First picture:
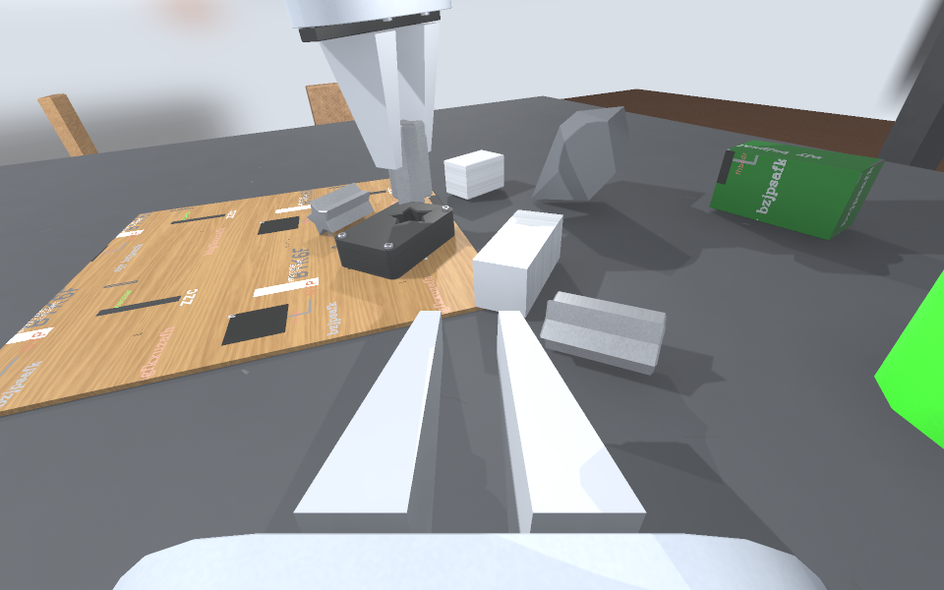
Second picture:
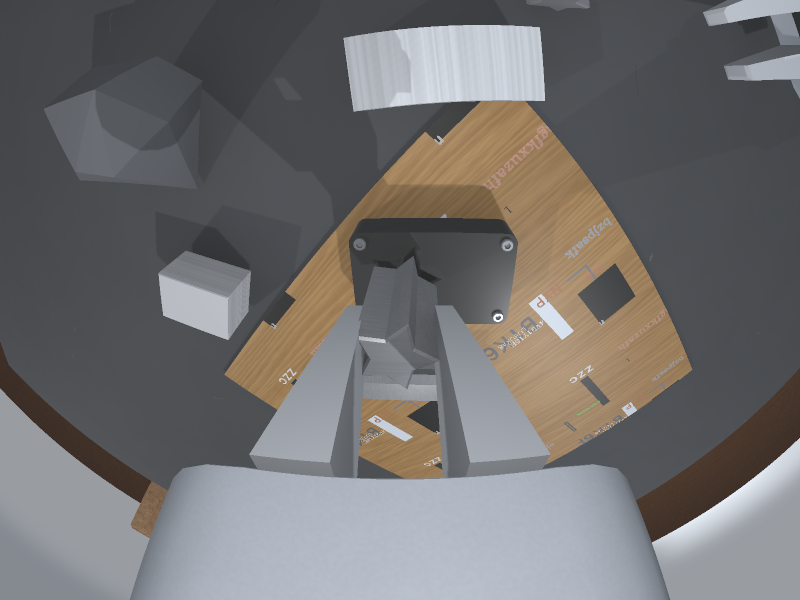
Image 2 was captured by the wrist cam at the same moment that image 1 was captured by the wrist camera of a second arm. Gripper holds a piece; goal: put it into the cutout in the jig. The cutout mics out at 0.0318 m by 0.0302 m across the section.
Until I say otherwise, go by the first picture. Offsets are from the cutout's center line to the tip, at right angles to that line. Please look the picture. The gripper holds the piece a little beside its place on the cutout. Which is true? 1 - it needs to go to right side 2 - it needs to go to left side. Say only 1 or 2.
2

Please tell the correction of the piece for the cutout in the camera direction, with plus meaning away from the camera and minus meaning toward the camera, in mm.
+3 mm

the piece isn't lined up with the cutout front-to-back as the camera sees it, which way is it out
forward, toward the camera

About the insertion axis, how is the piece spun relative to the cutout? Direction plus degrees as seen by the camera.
CW 2°
